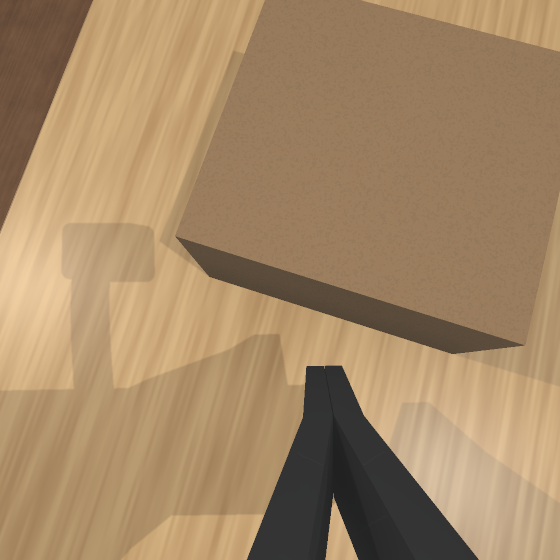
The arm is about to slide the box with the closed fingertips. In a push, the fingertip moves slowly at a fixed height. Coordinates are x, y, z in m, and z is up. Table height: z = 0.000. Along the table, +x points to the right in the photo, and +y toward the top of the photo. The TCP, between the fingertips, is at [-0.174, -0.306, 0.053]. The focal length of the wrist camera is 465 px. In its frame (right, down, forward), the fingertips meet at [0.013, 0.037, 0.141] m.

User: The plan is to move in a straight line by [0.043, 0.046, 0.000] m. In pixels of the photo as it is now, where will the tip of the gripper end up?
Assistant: [454, 254]

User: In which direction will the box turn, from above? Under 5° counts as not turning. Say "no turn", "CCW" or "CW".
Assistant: CCW
